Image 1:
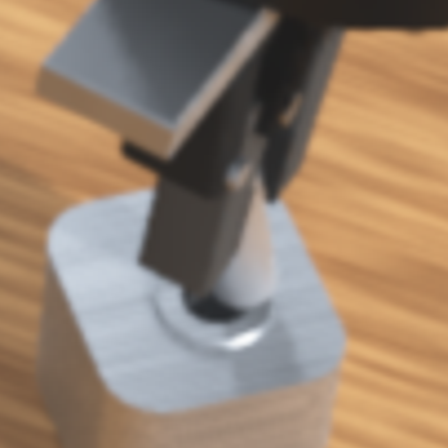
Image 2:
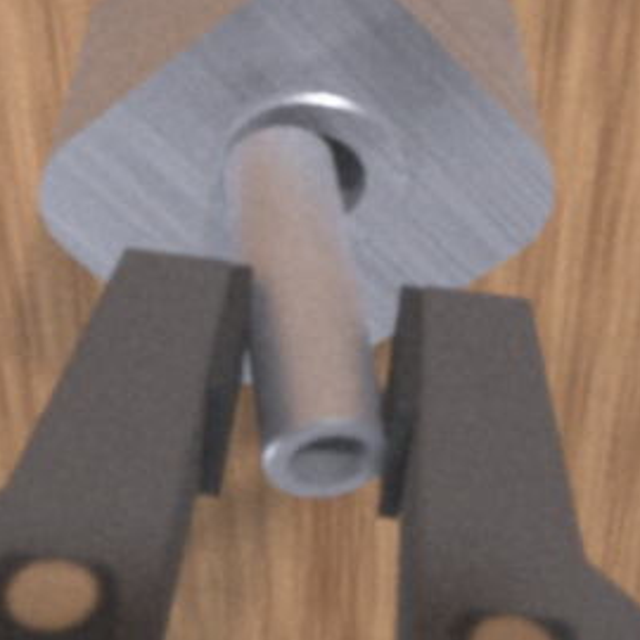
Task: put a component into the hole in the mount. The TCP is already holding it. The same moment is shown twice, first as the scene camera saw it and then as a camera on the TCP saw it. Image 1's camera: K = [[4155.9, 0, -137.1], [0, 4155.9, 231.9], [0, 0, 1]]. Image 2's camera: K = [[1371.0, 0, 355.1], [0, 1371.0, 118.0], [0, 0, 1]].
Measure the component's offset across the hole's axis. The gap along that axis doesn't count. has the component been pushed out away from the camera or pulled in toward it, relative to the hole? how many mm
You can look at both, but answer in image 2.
pulled in toward the camera, 3 mm
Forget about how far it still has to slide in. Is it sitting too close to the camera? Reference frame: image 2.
Yes
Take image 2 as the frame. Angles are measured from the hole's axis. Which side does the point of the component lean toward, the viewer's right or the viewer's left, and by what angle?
The viewer's left, 9°
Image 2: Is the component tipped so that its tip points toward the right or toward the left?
Its tip points toward the left.
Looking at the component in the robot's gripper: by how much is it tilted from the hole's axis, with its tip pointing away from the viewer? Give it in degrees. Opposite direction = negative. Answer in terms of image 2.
-9
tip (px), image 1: [244, 281]
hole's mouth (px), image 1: [215, 297]
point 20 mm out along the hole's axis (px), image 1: [228, 207]
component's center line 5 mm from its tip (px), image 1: [240, 261]
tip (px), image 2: [278, 167]
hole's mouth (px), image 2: [309, 180]
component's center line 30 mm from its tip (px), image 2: [328, 453]
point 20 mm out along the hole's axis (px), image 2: [307, 328]
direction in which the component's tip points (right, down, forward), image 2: [-0.16, -0.66, 0.73]
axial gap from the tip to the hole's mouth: 2 mm
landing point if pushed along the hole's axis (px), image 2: [279, 151]
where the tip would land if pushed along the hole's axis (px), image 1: [242, 291]
